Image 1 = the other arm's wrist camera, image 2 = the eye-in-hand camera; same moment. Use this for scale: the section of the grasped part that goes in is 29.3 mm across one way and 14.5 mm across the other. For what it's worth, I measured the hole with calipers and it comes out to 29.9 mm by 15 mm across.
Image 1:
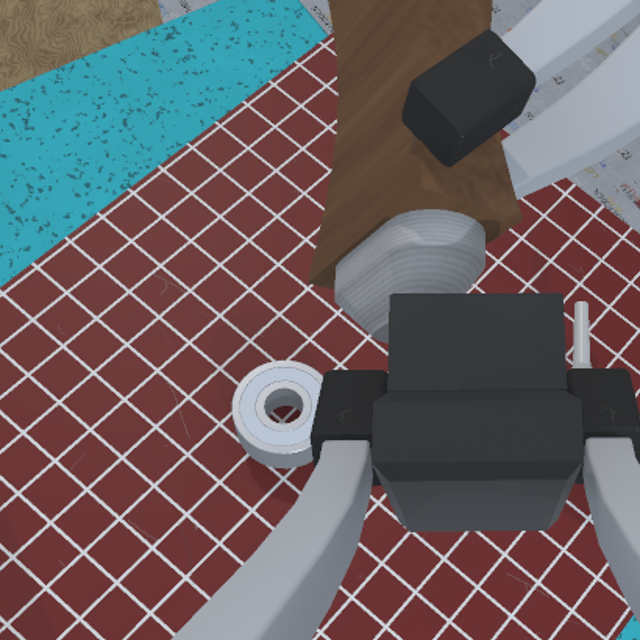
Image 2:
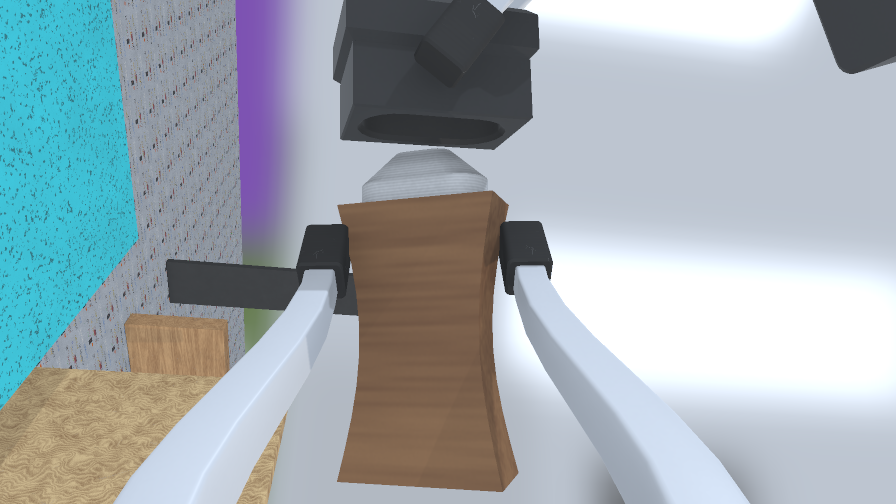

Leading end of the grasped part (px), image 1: x=406, y=328
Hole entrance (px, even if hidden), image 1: x=477, y=343
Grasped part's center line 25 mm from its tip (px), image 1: x=408, y=175
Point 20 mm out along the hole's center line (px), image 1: x=476, y=218
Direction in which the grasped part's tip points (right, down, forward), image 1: [0.02, 0.95, -0.31]
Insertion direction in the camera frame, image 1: [0.02, 0.95, -0.31]
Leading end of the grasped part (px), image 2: x=423, y=154
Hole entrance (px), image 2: x=432, y=130
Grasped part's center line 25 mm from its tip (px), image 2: x=425, y=262
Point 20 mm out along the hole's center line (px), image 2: x=434, y=223
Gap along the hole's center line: 2.2 mm
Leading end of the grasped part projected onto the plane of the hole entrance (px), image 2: x=423, y=144
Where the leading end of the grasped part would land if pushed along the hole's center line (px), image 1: x=406, y=343

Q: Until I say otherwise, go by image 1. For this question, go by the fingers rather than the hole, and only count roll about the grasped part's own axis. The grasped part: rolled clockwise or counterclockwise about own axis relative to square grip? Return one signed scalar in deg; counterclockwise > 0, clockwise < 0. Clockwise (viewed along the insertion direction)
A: 19.4

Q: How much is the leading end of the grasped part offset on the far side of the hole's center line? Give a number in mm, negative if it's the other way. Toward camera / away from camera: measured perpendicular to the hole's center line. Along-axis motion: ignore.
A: -0.1

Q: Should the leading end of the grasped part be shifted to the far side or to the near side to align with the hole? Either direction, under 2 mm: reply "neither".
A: neither

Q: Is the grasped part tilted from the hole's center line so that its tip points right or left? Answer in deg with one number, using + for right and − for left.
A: 0.0

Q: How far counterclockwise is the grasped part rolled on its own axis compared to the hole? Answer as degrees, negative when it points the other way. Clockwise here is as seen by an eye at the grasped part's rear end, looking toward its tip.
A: 33.7

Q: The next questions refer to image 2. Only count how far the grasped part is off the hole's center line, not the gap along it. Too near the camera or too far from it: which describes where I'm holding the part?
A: Too far from it.

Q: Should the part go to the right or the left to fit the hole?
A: It should go to the right.

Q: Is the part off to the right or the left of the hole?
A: It's off to the left.
